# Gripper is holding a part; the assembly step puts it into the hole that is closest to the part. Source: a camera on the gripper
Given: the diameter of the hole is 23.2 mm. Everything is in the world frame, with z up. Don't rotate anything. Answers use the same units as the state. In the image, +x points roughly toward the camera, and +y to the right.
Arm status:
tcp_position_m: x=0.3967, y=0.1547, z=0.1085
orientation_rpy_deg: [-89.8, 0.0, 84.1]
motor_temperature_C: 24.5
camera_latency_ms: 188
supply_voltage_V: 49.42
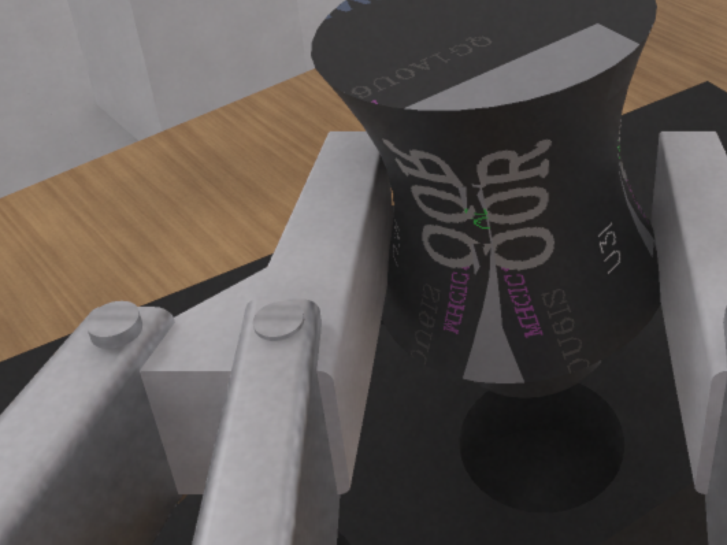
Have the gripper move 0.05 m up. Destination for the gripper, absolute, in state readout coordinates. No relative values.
x=0.3967, y=0.1547, z=0.1585
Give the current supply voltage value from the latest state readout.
49.42 V
